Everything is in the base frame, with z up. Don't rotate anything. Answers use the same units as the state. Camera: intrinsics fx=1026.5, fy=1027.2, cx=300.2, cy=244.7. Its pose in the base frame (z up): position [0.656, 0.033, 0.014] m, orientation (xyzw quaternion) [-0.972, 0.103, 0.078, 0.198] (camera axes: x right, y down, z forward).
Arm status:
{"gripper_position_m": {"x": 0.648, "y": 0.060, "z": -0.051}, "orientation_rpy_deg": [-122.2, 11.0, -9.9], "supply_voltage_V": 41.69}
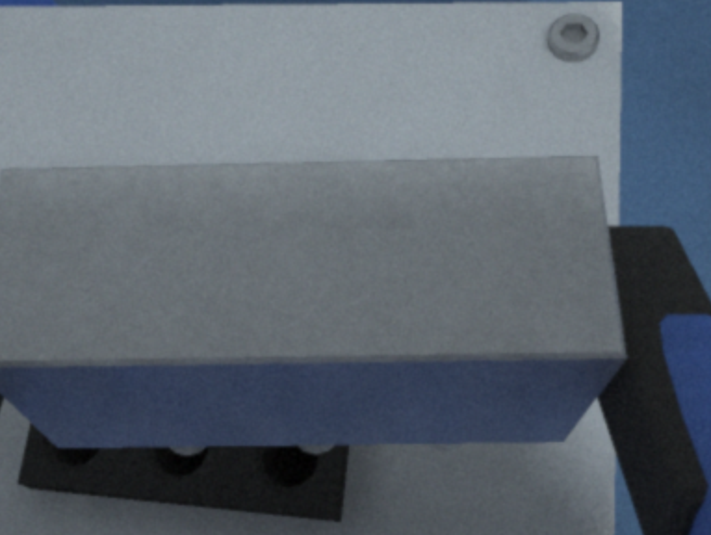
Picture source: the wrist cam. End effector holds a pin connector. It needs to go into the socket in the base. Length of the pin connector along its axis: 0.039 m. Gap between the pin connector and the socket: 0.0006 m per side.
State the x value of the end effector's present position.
0.648 m
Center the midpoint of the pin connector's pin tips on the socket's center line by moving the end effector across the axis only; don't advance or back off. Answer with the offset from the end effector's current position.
{"x": -0.016, "y": 0.004, "z": 0.000}
